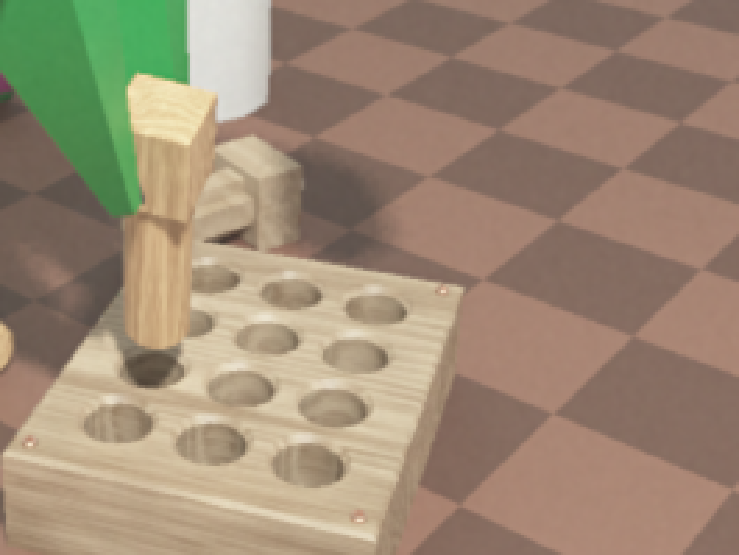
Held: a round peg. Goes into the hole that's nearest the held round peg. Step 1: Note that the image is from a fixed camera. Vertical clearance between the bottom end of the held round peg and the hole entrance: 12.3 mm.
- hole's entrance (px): (152, 365)
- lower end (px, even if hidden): (157, 329)
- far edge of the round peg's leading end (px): (157, 310)
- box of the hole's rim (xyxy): [119, 347, 184, 384]
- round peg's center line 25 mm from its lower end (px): (158, 263)
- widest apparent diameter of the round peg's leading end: 50 px
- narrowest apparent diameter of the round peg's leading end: 37 px
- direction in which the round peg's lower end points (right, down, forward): [-0.01, 0.76, 0.65]
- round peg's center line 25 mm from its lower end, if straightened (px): (156, 249)
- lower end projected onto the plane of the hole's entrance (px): (157, 366)
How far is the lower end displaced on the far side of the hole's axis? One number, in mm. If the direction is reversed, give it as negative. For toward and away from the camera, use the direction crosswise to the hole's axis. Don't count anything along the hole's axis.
-0.5
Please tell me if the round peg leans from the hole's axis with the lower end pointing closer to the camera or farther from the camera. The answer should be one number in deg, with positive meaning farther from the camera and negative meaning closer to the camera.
14.1
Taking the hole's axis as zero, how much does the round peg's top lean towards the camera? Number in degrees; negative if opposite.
14.1
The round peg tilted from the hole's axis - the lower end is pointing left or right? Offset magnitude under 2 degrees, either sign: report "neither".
neither
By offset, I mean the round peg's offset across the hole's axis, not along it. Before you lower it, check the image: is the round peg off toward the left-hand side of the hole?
No
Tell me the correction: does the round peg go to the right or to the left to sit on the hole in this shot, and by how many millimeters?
To the left, 1.5 millimeters
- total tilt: 14.1 degrees
